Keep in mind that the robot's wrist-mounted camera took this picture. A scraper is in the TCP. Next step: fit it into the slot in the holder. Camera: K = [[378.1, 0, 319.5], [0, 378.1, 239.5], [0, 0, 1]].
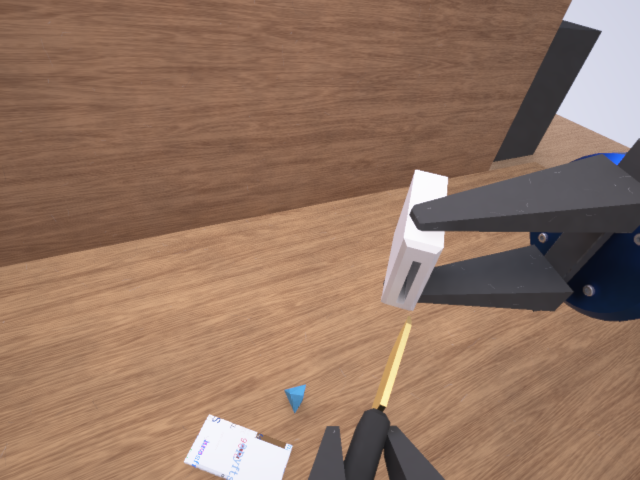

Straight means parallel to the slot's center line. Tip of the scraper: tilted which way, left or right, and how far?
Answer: 8.2° to the right
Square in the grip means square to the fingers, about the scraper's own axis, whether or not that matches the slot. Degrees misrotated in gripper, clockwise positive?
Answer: +8.0°
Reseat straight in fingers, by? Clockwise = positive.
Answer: -8.0°
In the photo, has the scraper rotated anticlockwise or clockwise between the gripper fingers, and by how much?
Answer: It has rotated 8.0° clockwise between the fingers.
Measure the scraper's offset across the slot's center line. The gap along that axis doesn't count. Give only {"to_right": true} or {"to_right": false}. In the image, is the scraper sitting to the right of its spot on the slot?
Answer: {"to_right": true}
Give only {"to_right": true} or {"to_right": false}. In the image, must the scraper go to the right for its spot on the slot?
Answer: {"to_right": false}
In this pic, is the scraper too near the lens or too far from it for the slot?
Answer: Too far
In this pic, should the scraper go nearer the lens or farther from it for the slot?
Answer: Nearer
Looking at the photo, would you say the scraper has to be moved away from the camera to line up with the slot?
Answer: No
